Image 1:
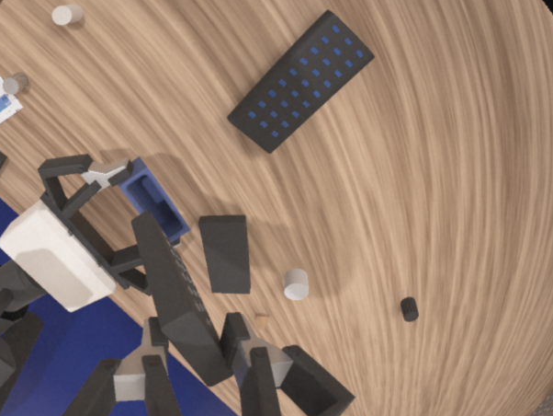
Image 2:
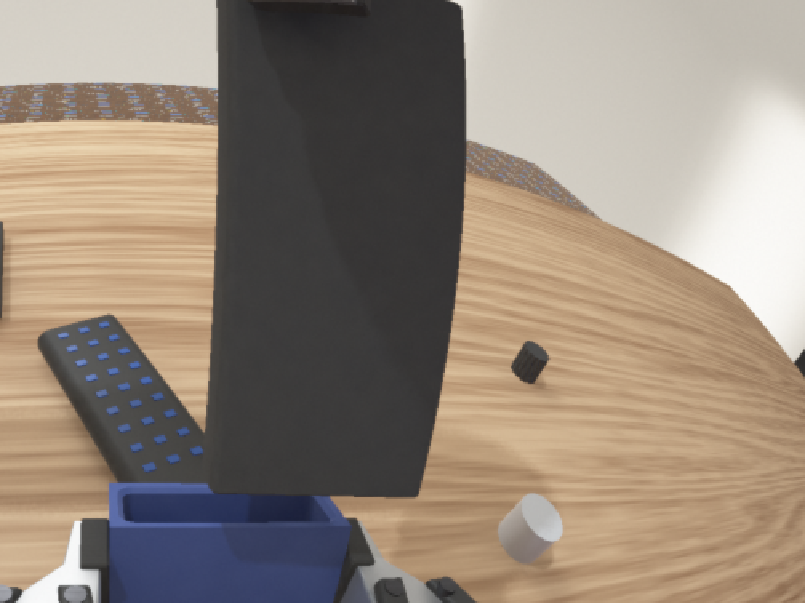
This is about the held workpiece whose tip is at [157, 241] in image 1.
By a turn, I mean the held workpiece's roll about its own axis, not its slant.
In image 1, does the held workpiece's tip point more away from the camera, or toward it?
away
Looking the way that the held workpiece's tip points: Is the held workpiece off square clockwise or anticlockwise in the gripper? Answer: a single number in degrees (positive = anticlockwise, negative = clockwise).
32
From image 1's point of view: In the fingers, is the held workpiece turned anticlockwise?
yes
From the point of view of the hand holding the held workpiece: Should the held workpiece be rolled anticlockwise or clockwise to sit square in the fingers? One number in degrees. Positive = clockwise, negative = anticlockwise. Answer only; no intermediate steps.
32
